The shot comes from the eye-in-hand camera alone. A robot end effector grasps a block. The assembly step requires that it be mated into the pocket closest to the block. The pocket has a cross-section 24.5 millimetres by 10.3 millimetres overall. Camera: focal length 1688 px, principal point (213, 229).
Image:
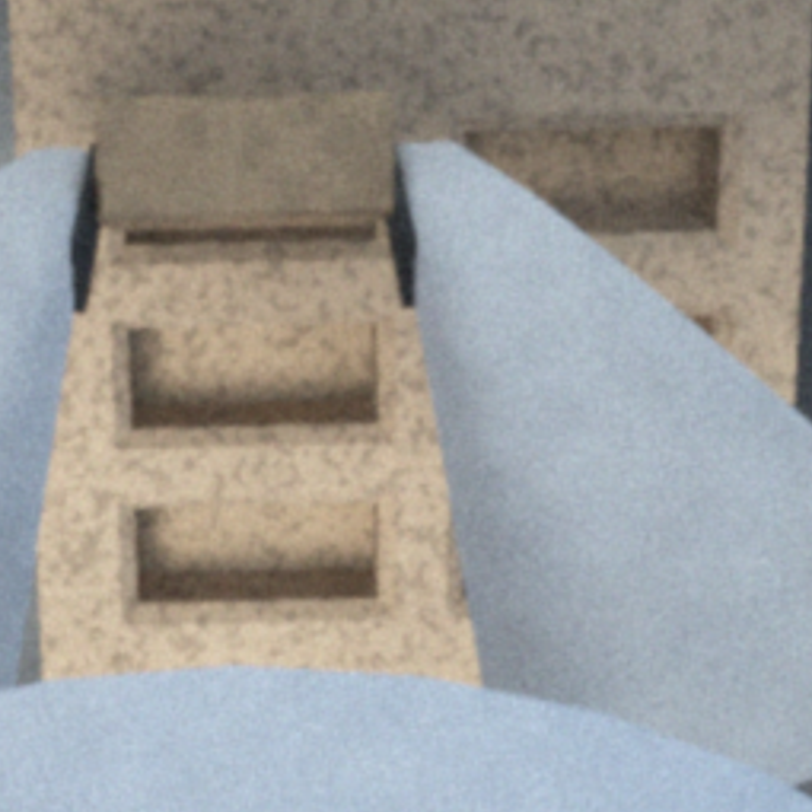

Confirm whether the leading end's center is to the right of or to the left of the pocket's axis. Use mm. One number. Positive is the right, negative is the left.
-1.3
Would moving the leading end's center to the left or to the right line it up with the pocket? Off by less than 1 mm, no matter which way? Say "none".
Right
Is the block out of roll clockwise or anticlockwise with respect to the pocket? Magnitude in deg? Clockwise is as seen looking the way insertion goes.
Clockwise, 0.2 degrees
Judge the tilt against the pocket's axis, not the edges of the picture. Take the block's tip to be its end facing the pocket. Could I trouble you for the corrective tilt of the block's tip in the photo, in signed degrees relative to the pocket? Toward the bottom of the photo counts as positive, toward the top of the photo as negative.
-15.0°
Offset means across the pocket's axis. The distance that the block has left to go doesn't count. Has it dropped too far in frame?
No
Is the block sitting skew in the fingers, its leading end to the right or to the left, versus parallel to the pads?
Left
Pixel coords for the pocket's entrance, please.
(250, 193)
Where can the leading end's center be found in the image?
(237, 175)
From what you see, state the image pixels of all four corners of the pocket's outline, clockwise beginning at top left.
(119, 142), (378, 136), (379, 243), (123, 249)
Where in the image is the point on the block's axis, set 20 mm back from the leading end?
(245, 156)
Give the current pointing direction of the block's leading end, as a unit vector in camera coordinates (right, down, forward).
[-0.02, 0.04, 1.00]
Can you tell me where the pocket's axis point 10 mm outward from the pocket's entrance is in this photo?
(252, 215)
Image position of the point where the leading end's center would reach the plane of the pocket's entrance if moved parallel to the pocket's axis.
(236, 166)
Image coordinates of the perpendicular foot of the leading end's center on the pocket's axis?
(251, 202)
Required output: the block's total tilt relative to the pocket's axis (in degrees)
15.1 degrees
